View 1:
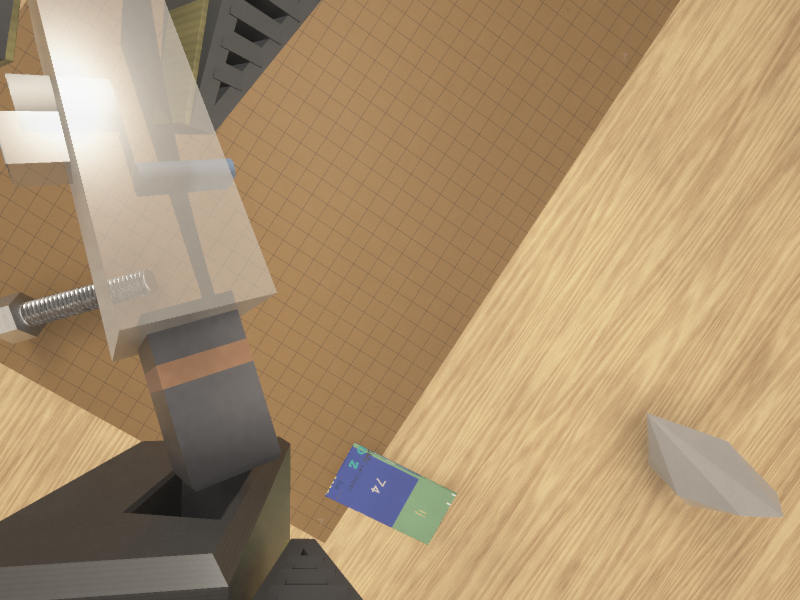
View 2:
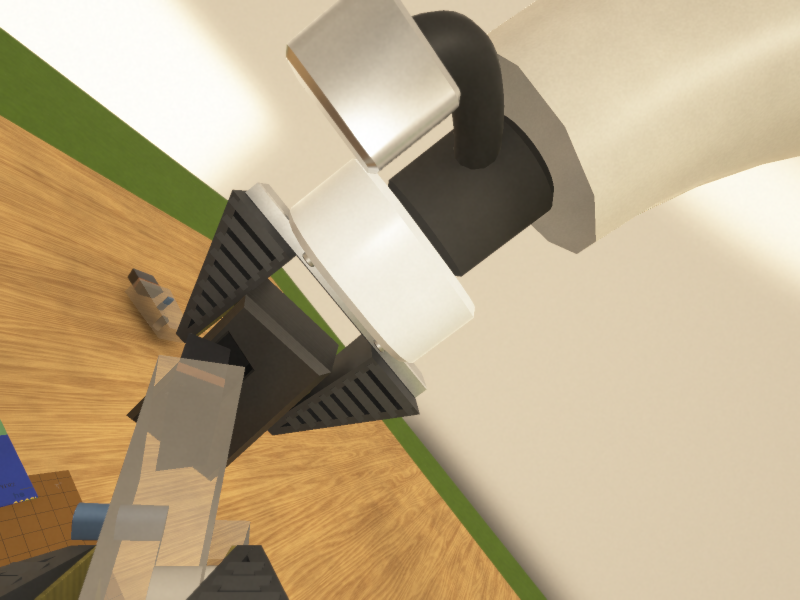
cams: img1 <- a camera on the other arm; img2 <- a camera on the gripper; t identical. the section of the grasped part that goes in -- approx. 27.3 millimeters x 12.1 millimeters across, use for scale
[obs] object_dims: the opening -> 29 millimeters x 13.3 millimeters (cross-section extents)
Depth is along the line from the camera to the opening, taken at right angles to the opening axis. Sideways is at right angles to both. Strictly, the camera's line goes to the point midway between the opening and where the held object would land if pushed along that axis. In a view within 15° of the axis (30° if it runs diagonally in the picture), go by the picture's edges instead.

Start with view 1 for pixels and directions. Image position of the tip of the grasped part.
(221, 465)
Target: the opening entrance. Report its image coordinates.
(201, 482)
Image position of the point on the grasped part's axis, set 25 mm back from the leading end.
(178, 322)
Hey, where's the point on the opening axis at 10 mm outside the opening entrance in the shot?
(202, 421)
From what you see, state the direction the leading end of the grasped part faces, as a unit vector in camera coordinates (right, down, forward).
[0.31, 0.95, -0.04]
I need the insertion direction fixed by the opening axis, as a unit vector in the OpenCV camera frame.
[0.01, 1.00, -0.08]
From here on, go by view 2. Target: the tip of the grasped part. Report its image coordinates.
(204, 371)
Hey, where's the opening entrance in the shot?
(213, 377)
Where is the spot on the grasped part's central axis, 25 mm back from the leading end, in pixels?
(188, 431)
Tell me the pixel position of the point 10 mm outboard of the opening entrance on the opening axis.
(200, 393)
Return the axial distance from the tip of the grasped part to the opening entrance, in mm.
3
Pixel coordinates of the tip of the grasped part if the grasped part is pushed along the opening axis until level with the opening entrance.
(208, 366)
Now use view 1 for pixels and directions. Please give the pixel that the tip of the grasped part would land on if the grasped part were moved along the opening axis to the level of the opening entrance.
(220, 484)
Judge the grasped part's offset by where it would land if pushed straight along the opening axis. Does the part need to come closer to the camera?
No.
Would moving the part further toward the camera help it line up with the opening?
No
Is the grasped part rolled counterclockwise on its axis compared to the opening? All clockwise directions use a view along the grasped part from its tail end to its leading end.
yes
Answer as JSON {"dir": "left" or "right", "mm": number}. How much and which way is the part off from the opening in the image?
{"dir": "right", "mm": 3}
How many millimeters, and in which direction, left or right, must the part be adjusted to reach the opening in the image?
3 mm, left
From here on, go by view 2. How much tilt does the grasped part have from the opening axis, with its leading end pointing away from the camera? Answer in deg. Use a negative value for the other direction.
-1
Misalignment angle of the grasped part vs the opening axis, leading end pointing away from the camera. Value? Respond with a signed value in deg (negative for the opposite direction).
-1
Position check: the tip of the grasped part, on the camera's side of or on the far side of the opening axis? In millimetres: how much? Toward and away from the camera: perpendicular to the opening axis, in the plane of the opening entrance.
2 mm to the camera's side
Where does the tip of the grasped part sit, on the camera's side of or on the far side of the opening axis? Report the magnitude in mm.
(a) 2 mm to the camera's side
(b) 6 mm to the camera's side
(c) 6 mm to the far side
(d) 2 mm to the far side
a
